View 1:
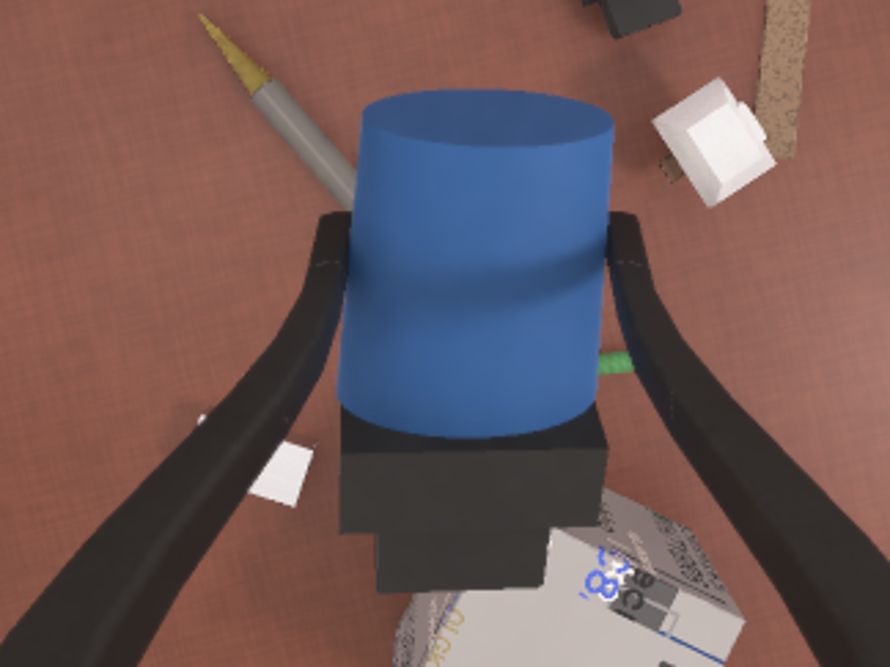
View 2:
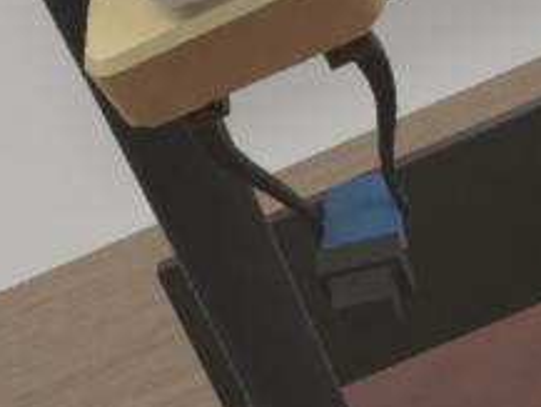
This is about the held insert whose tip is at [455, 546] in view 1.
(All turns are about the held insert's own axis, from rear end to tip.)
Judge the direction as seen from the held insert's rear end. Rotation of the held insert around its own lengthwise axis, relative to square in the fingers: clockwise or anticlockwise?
anticlockwise
